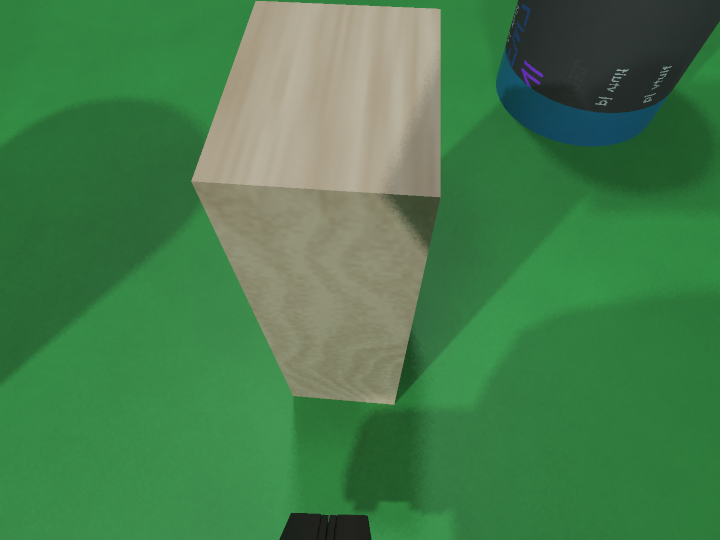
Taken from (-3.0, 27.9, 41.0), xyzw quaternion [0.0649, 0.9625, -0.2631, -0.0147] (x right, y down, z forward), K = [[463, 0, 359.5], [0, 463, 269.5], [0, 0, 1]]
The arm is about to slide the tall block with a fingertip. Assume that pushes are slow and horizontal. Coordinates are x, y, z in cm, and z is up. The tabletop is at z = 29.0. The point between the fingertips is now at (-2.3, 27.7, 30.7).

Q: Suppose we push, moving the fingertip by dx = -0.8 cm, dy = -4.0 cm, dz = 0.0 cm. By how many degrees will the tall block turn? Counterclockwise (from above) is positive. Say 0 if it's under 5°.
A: 0

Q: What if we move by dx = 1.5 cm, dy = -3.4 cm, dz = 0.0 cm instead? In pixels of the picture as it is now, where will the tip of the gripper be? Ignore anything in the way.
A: (250, 376)

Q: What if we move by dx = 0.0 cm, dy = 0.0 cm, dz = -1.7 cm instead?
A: (333, 538)
